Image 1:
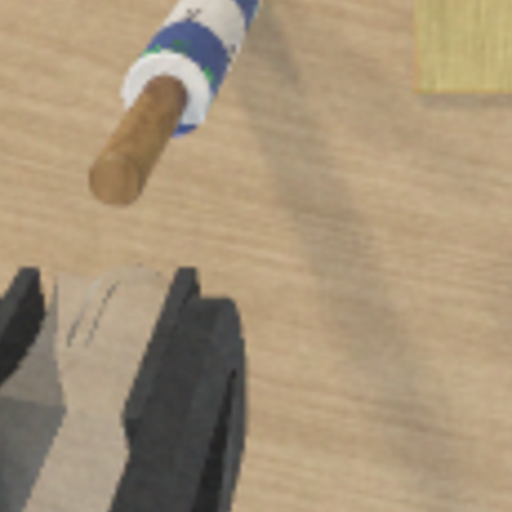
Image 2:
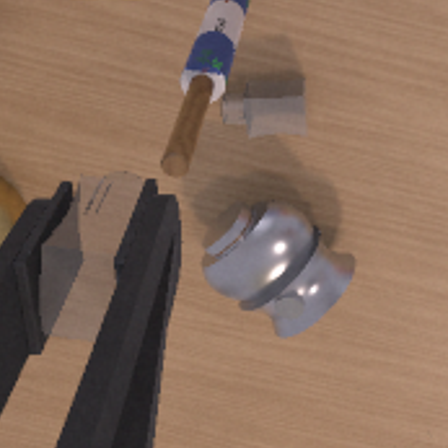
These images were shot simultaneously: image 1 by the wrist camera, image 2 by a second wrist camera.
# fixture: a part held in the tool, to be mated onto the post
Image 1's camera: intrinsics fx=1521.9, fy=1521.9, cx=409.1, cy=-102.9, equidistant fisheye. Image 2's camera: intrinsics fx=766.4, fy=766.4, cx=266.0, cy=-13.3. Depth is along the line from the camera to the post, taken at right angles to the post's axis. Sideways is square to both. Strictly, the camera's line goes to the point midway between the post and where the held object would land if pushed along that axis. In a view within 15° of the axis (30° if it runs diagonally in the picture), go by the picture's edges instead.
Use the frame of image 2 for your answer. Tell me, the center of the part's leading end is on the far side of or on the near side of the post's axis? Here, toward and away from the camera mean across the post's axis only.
near side
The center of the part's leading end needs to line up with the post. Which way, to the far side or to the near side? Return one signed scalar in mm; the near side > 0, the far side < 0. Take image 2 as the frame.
-5.4
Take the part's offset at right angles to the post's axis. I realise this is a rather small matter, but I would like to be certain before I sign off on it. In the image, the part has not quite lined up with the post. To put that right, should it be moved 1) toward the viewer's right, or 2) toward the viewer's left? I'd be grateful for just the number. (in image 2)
1
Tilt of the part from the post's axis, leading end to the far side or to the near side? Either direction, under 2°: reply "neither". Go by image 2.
far side
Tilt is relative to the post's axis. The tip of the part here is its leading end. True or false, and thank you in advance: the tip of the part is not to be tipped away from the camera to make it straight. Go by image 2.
True
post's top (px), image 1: (114,182)
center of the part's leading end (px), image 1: (137,308)
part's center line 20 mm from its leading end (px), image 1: (98,403)
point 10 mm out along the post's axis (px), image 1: (99,208)
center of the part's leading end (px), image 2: (123,194)
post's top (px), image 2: (174,166)
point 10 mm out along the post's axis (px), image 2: (166,191)
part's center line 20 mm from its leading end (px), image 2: (100,247)
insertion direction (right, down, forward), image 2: [0.10, -0.40, 0.91]
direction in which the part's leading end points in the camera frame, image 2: [0.05, -0.28, 0.96]
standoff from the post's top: 22.0 mm
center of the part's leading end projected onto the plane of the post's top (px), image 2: (146,138)
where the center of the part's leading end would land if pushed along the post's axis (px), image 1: (167,241)
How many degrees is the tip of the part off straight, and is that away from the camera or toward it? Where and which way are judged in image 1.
8°, toward the camera
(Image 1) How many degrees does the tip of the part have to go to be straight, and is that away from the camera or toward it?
8°, away from the camera
